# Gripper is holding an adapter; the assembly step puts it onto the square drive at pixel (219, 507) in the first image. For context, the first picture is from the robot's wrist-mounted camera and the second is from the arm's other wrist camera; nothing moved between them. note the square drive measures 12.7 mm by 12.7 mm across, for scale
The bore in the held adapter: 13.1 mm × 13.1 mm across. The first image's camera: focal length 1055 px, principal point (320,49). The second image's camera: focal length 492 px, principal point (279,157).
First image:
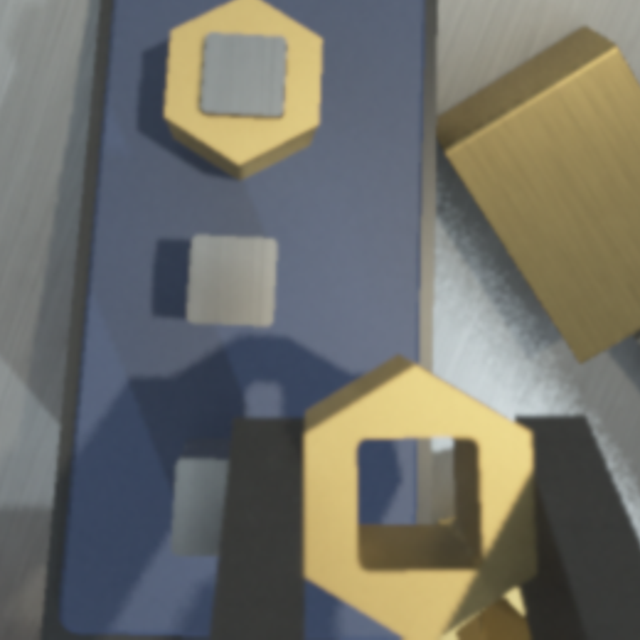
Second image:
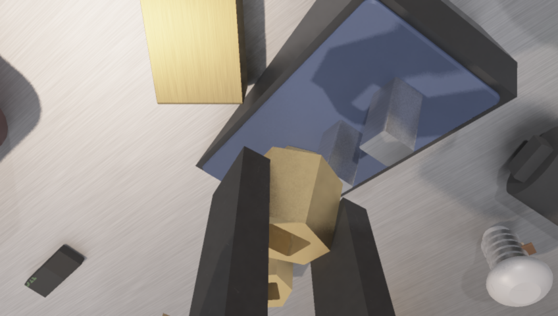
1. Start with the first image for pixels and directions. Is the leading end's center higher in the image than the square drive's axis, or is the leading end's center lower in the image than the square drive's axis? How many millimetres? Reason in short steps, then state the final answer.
Leading end at (400,468), square drive at (219,507)
Gap along the axis ≈ 20.6 mm
Pushed straight on, it lands at (380,446)
Its miss has a component of 59.1 px up in the image
Scale that way ≈ 7.49 px/mm
Offset = 59.1 / 7.49 = 7.9 mm
Answer: higher, 7.9 mm
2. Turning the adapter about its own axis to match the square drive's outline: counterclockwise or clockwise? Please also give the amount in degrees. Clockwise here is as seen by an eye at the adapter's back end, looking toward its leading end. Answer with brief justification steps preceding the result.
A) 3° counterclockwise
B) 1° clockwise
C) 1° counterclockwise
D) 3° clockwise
Across its leading end, its midline runs from (305,469) to (496,467)
Matched to the square drive, that would run from (305,464) to (496,472)
So it's rolled about 3° counterclockwise
Answer: D
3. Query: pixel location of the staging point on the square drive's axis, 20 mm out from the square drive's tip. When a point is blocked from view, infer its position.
(215,537)
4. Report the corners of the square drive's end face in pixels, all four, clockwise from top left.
(177,458), (266,461), (261,557), (170,555)
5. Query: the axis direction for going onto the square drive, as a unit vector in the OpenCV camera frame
[-0.07, 0.24, 0.97]
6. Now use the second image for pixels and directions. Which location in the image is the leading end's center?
(297,174)
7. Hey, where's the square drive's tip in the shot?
(386,149)
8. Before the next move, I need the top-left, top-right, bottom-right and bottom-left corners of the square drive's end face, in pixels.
(358,147), (384,130), (414,151), (387,167)
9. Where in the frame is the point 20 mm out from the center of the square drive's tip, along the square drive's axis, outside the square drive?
(375,200)
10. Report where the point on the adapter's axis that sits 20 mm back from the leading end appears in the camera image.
(281,233)
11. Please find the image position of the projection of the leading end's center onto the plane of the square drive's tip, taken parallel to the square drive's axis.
(314,124)
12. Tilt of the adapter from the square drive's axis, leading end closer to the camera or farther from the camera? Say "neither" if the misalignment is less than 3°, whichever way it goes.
neither
